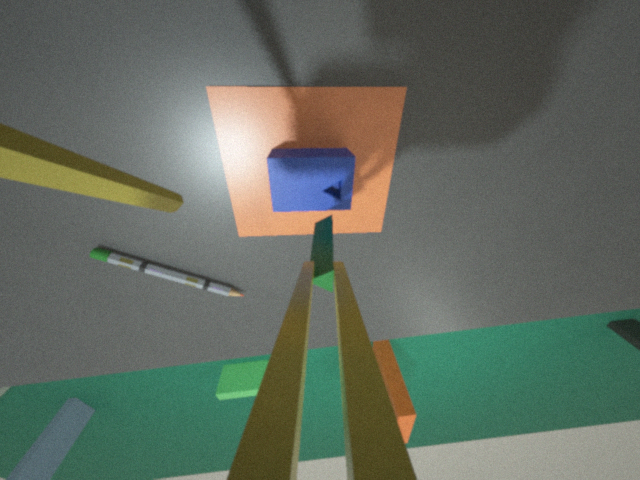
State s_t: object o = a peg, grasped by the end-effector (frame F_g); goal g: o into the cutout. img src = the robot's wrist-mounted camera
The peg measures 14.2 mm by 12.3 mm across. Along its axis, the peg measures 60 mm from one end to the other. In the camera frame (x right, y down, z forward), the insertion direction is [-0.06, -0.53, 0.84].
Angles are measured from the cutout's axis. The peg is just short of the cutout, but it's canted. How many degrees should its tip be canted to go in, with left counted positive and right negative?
+6°

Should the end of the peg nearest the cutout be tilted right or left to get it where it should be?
left

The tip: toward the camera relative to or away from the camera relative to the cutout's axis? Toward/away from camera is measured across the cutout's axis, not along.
away

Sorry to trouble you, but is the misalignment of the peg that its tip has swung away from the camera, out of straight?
Yes

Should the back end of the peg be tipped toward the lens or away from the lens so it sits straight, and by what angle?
Away from the lens, 2°

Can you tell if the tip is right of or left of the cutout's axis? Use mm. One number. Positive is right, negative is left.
-11.9

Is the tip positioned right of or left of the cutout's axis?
left

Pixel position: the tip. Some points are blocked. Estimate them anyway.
(326, 223)

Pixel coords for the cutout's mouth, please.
(335, 190)

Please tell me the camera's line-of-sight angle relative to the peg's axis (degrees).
28°

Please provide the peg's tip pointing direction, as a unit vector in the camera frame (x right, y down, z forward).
[0.05, -0.53, 0.85]

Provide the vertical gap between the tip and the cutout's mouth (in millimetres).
11.2 mm

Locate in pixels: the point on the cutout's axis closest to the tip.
(337, 196)

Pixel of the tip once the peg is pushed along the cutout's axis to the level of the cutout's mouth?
(324, 215)

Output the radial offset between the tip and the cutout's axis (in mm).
20.4 mm
